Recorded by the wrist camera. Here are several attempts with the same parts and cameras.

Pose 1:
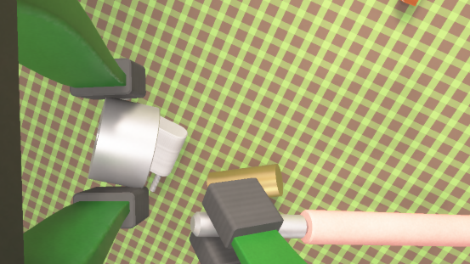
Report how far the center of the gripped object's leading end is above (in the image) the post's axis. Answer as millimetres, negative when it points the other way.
23.5

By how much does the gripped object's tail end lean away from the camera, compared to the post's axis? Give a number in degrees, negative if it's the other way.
4
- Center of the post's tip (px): x=192, y=223
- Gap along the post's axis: 15.6 mm

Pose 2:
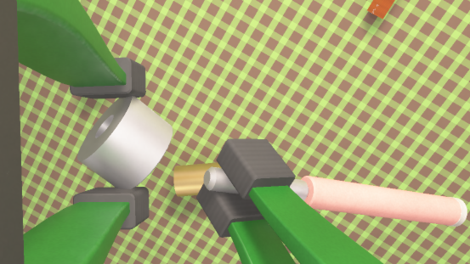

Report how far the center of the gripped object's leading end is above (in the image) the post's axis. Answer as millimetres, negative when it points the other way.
3.7

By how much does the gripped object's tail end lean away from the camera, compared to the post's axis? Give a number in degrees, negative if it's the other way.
-1
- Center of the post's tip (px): x=206, y=178
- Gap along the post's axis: 22.5 mm

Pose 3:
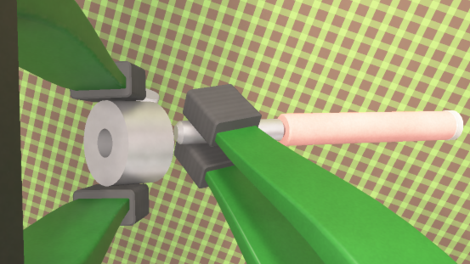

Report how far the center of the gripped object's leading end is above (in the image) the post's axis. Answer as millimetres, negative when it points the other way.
-2.8

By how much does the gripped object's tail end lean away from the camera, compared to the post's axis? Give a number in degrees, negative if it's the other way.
-20
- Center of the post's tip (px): x=175, y=132
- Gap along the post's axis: 9.8 mm

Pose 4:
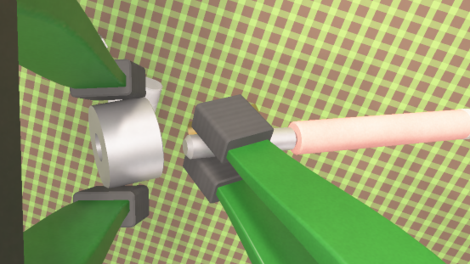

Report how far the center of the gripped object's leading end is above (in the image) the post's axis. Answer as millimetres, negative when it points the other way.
4.2

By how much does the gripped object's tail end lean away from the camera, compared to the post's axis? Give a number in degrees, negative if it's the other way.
1
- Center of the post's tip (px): x=185, y=147
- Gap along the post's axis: 11.3 mm

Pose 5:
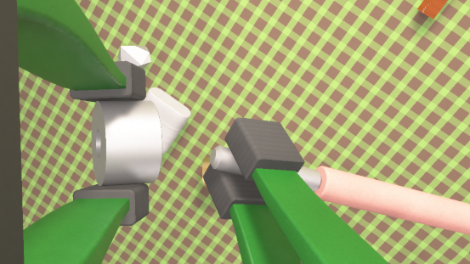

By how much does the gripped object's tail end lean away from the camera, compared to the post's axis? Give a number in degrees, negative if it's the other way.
-1
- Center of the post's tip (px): x=212, y=156
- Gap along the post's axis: 20.3 mm

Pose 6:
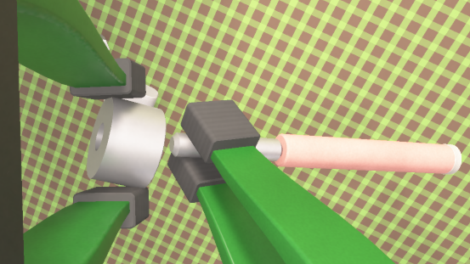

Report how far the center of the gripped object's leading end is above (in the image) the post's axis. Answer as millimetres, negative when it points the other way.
-1.9

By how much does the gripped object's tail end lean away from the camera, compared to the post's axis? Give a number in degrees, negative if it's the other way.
-1
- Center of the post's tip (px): x=171, y=144
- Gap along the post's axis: 8.0 mm
